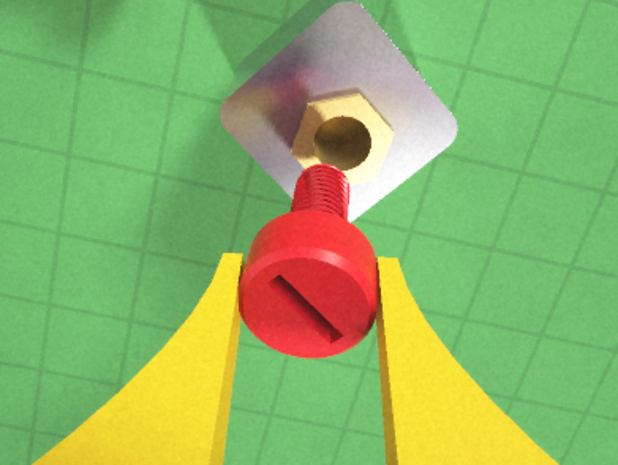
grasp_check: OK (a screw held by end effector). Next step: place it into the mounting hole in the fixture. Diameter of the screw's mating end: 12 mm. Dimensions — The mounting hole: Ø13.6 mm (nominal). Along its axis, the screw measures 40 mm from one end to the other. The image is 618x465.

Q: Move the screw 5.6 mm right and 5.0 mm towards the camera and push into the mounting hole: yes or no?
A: No. Tilt the screw's tail end 7 degrees right and 6 degrees towards the camera, pivoting on its tip. Then make that move, and guide it straight in.
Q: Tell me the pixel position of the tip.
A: (323, 186)
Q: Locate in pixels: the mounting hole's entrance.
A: (342, 143)
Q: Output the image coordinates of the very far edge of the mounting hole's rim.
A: (346, 170)
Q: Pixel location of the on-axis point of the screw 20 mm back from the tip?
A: (315, 238)
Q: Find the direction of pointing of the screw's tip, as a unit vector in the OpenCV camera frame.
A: [0.10, -0.44, 0.89]
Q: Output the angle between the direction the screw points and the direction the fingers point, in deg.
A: 11
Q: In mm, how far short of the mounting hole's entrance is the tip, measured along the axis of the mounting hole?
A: 11.4 mm
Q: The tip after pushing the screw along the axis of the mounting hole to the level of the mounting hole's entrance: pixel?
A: (321, 167)
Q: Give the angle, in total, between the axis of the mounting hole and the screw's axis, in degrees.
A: 9
